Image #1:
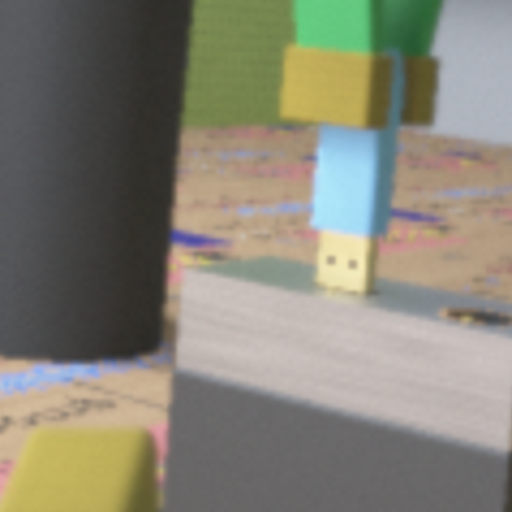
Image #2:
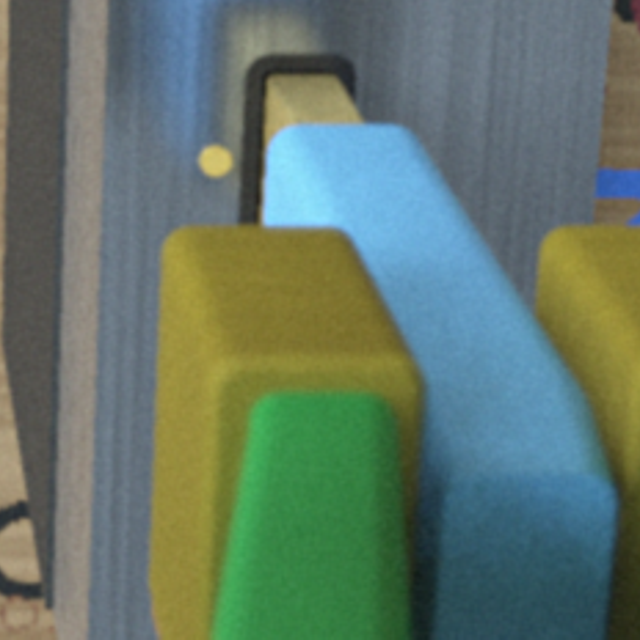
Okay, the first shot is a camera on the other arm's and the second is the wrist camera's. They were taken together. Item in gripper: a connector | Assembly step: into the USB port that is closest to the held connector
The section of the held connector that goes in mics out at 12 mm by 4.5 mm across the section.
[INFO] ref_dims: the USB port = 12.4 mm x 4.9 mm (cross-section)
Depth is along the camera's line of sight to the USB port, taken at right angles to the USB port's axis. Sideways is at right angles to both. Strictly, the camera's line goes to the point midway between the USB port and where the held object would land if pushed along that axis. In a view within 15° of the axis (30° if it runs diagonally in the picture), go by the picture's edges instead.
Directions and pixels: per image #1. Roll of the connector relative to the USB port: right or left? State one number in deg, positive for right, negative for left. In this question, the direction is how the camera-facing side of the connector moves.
0
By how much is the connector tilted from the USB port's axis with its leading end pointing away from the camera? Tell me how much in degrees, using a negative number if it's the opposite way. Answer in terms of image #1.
0
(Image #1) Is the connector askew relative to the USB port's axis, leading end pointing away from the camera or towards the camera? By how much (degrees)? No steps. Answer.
0 degrees
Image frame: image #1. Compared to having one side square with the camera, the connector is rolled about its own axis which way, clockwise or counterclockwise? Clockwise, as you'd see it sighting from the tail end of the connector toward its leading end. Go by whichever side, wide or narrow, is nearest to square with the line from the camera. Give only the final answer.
Clockwise
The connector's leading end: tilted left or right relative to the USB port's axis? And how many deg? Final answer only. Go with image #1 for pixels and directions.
0 degrees
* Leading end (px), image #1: (345, 288)
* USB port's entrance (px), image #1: (345, 288)
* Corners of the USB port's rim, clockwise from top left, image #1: (314, 284), (327, 282), (376, 292), (363, 295)
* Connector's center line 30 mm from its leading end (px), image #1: (358, 145)
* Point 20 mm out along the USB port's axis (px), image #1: (354, 193)
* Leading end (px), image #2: (297, 160)
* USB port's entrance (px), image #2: (296, 159)
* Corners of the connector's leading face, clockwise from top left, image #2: (267, 73), (337, 73), (327, 244), (258, 244)
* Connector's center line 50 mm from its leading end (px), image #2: (521, 598)
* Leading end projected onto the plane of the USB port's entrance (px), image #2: (297, 159)
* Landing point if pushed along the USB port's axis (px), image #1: (345, 288)
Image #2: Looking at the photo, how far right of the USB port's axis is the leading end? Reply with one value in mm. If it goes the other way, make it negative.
+0.1
